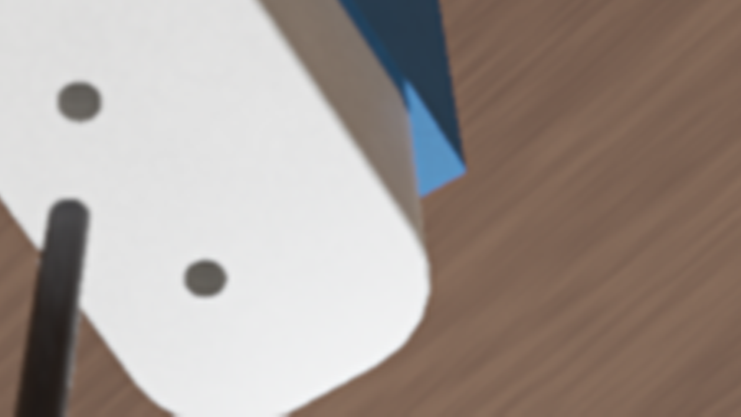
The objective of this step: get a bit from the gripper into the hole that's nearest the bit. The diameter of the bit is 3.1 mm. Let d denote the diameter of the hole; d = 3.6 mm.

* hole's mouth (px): (79,102)
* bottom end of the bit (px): (69,214)
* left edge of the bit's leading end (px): (46,211)
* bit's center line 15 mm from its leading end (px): (49,349)
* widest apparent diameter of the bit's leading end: 47 px
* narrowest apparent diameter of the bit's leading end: 41 px
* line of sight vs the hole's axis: 30°
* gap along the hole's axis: 14.8 mm
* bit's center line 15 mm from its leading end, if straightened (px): (49,349)
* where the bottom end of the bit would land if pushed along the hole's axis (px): (85,103)
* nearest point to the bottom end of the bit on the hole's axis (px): (62,212)
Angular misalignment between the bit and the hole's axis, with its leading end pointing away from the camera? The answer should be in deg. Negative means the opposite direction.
0
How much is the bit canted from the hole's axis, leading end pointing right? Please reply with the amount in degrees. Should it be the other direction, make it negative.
0
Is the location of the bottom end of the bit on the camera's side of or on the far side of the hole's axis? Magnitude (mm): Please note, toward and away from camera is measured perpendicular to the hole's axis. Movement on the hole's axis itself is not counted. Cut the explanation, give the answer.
0.0 mm
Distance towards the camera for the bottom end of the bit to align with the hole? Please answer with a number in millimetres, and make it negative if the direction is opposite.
0.0
